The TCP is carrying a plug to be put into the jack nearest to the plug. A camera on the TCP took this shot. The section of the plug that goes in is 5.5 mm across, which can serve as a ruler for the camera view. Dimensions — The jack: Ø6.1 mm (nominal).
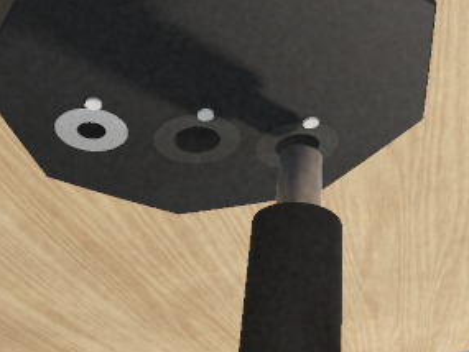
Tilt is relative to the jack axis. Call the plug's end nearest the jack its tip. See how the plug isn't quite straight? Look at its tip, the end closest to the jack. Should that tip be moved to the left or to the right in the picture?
Left
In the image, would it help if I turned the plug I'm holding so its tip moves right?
No
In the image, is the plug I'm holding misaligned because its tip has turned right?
Yes
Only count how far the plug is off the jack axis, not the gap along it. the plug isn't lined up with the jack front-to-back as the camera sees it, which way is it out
forward, toward the camera
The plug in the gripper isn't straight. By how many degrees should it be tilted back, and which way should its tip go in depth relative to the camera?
6°, tip toward the camera
